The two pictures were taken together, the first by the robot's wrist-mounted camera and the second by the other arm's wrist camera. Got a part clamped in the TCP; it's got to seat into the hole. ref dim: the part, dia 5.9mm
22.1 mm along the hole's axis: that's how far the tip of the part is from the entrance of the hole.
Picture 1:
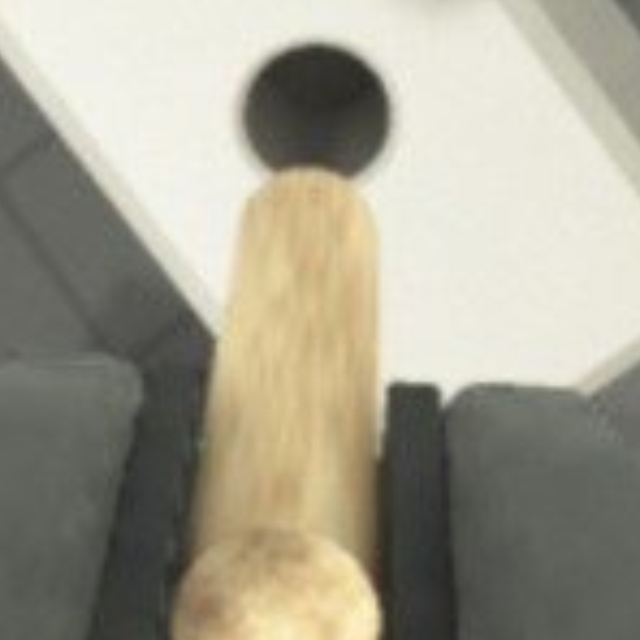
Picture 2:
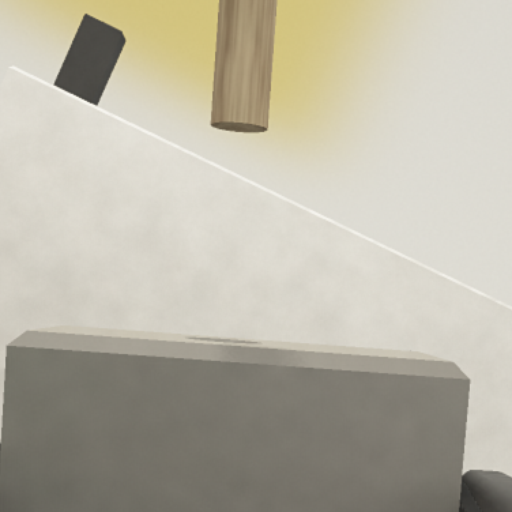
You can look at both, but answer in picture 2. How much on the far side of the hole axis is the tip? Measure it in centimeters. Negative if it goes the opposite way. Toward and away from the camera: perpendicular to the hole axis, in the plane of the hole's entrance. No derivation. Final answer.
0.00
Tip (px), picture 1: (306, 237)
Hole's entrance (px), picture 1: (317, 118)
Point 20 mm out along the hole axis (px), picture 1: (308, 224)
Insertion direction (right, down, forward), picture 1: [-0.02, -0.19, 0.98]
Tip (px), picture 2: (239, 127)
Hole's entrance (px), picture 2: (223, 340)
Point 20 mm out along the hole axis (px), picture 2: (237, 147)
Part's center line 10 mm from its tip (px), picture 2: (246, 29)
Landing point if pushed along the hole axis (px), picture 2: (223, 340)
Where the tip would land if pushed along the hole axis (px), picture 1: (316, 117)
